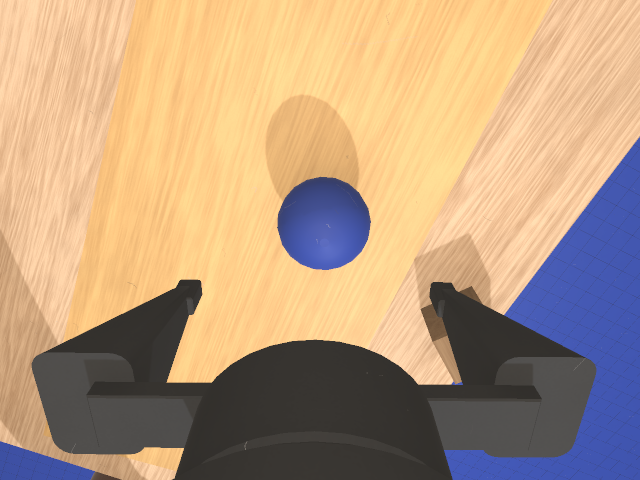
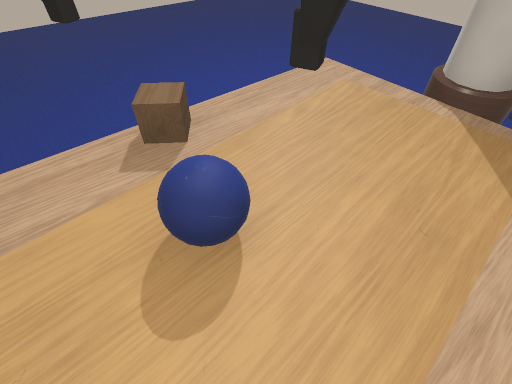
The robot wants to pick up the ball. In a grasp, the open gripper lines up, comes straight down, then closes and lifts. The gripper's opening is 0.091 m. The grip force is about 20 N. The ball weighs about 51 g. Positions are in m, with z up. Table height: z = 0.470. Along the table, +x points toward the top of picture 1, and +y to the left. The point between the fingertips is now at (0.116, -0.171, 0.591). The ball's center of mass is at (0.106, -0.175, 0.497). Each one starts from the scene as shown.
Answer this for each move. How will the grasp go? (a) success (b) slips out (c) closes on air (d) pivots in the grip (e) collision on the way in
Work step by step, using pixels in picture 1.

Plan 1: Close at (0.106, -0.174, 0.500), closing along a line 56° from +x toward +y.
Open fingertips: (256, 184) and (385, 264)
Their height above the table: 0.030 m
Way in: clear.
The fingers overlap it by 0.025 m from their tips.
Width at the pads: 0.054 m
Once gripped, the pads press on it about 10° from head-on.
Weight: about 51 g
Center of mass: (323, 223), 0.001 m horizontally from the middle of where it's gripped
The pads can hold that.
Answer: a

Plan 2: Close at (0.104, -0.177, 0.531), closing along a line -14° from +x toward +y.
Open fingertips: (308, 321) and (351, 168)
Their height above the table: 0.061 m
Way in: clear.
Between the pads: nothing. They close 0.006 m short of it.
Answer: c

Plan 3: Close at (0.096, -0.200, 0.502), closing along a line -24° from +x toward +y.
Open fingertips: (333, 303) and (402, 175)
Their height above the table: 0.032 m
Way in: clear.
The fingers overlap it by 0.006 m from their tips.
They meet a corner or a slope.
That's too steep for friction to hold.
Answer: b

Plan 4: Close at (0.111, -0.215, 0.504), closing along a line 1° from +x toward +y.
Open fingertips: (399, 140) and (391, 289)
Their height above the table: 0.034 m
Way in: clear.
Between the pads: nothing. They close 0.012 m to the side of it.
Answer: c

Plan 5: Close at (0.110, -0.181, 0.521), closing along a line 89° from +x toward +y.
Open fingertips: (252, 233) and (420, 235)
Their height above the table: 0.051 m
Way in: clear.
The fingers overlap it by 0.003 m from their tips.
They meet a corner or a slope.
That's too steep for friction to hold.
Answer: b

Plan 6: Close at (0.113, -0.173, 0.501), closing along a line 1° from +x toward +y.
Open fingertips: (319, 135) and (321, 283)
Their height above the table: 0.031 m
Way in: clear.
The fingers overlap it by 0.024 m from their tips.
Width at the pads: 0.053 m
Once gripped, the pads press on it about 10° from head-on.
Weight: about 51 g
Center of mass: (323, 223), 0.002 m horizontally from the middle of where it's gripped
The pads can hold that.
Answer: a
